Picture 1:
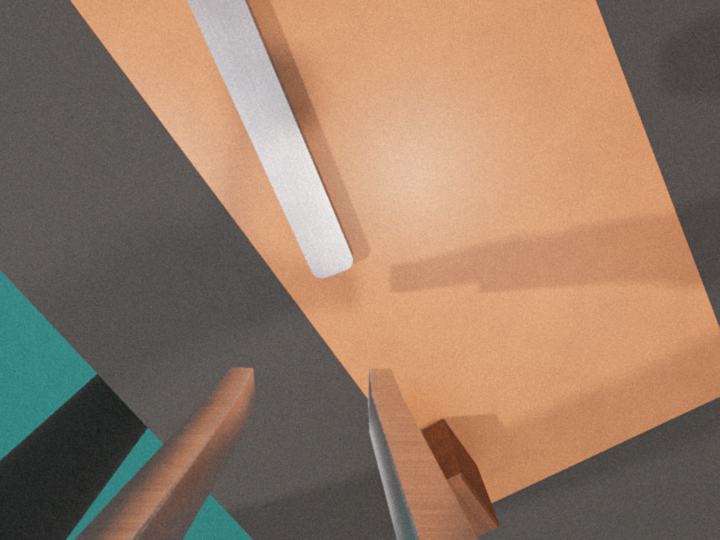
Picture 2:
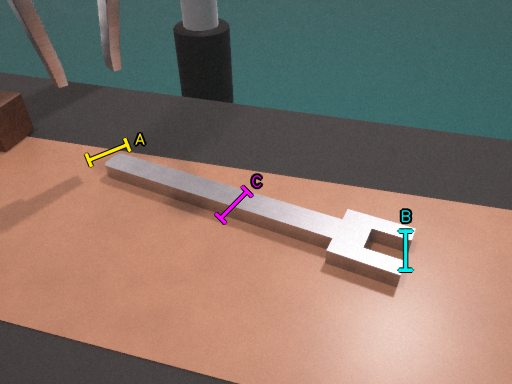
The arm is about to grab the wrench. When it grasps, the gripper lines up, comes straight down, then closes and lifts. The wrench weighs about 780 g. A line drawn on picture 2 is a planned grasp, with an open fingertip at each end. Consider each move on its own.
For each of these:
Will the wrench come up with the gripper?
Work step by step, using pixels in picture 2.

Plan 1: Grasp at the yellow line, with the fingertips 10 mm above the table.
Open fingertips: [88, 160] and [127, 144]
Way in: clear.
Between the pads: nothing. They close 7 mm to the side of it.
Answer: No.

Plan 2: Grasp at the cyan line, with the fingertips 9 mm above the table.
Open fingertips: [405, 270] and [405, 230]
Way in: a finger hits the wrench at [396, 223].
Answer: No.
